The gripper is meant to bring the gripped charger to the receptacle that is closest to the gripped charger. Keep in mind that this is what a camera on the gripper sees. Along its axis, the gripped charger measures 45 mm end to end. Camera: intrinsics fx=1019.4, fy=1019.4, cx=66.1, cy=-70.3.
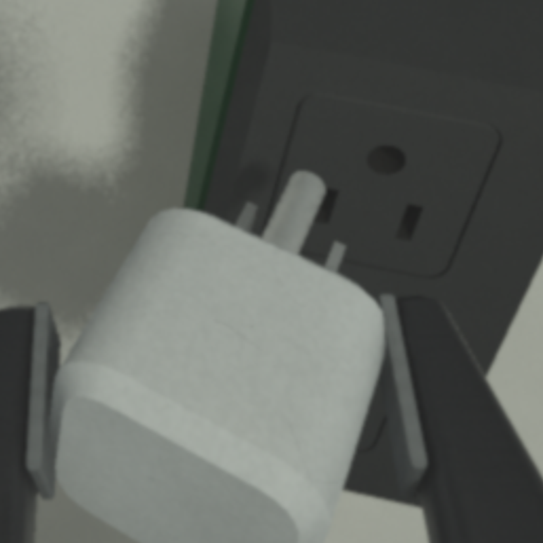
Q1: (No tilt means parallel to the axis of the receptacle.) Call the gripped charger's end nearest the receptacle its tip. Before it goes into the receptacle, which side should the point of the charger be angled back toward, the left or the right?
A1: It should be angled back toward the left.
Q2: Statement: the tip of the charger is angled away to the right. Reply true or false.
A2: true
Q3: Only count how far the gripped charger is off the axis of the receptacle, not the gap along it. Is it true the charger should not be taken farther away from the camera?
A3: No
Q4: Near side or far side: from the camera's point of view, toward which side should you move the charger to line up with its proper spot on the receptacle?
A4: Far side
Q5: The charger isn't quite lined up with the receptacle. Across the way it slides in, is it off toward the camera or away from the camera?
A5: toward
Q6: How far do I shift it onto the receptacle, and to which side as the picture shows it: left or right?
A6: 10.9 mm to the right
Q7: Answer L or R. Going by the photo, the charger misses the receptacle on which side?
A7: L
